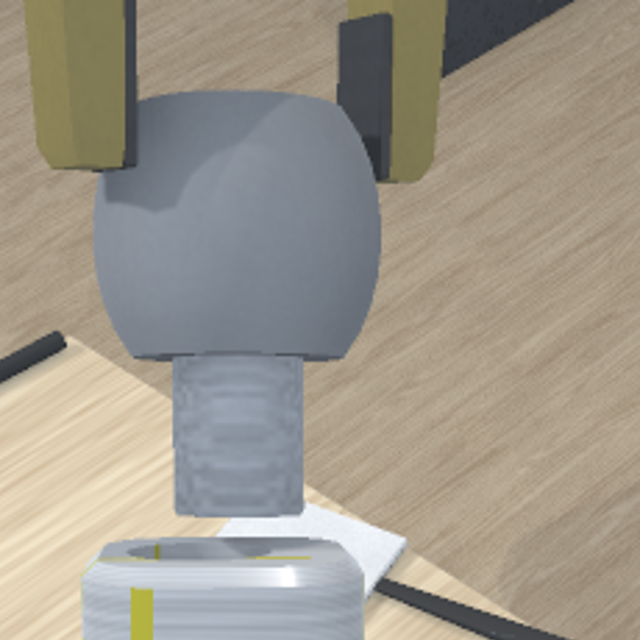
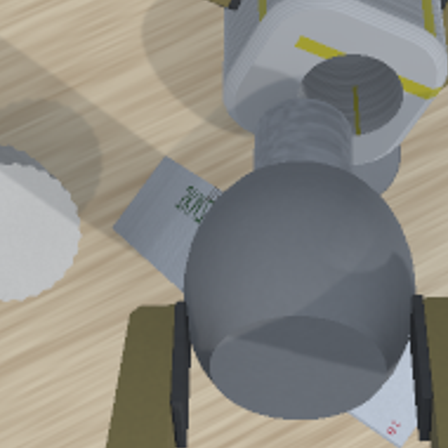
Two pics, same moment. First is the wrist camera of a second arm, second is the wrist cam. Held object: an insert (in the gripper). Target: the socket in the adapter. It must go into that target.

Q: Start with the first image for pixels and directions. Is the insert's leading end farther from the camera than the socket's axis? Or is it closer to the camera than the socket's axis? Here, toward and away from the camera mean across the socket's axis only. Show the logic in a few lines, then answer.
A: The first image: leading end at (239, 515), socket at (199, 551)
The second image: leading end at (303, 131), socket at (350, 96)
Let g be the gap along the axis, d the offset away from the first image's camera, and s the offset to the right in the first image
s ≈ 3.5 mm
In the first image it looks 3.2 mm out along the axis: 0.99 g + 0.13 d = 3.2
In the second image it looks 3.8 mm out along the axis: 0.65 g + 0.65 d - 0.4 s = 3.8
Solving: g = 2.5 mm, d = 5.5 mm
Answer: Farther

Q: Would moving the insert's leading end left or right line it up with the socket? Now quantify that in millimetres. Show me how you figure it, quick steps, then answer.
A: Leading end at (239, 515), socket at (199, 551)
Gap along the axis ≈ 2.5 mm
Pushed straight in, it lands at (239, 543)
Its miss has a component of 40.1 px right
Scale that way ≈ 11.4 px/mm
Offset = 40.1 / 11.4 = 3.5 mm
Answer: Left, 3.5 mm

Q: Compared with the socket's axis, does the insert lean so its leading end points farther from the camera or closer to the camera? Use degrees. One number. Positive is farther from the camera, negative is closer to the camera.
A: -4

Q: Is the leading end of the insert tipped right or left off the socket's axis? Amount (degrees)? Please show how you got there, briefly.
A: Leading end at (239, 515)
30 mm back along its center line: (237, 171)
If it were straight, that would be at (235, 168)
The difference has a component of 1.7 px right
At about 11.52 px/mm, that's 1.7 / 11.52 = 0.1 mm
Its rear end leans asin(0.1 / 30) = 0° that way
Answer: 0 deg
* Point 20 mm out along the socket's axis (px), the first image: (196, 316)
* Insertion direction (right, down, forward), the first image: [0.00, 0.98, 0.18]
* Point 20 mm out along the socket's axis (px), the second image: (358, 213)
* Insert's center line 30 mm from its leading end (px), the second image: (298, 330)
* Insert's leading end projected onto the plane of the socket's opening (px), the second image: (303, 117)

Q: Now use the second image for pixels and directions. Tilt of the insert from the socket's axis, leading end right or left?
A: Right

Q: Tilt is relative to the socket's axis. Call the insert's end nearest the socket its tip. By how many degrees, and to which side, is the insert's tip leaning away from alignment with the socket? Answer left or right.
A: 2 degrees, right
